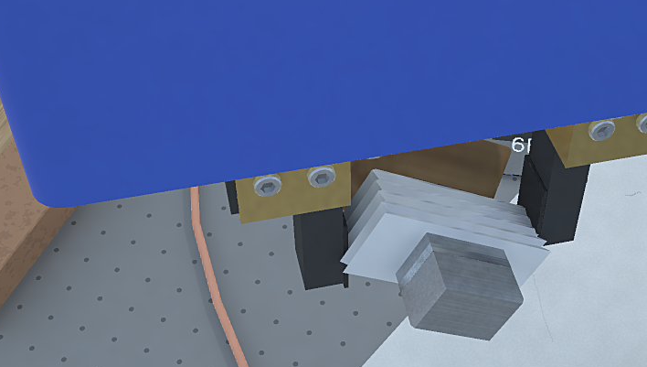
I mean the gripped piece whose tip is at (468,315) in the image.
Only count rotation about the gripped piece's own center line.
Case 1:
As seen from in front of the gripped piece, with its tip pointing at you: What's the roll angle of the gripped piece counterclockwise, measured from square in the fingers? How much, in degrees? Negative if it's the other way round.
-29
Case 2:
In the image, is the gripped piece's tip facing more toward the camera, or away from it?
toward
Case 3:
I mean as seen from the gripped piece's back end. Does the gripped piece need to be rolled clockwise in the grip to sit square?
yes
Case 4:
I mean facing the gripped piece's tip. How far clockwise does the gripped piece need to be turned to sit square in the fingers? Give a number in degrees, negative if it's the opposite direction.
-29
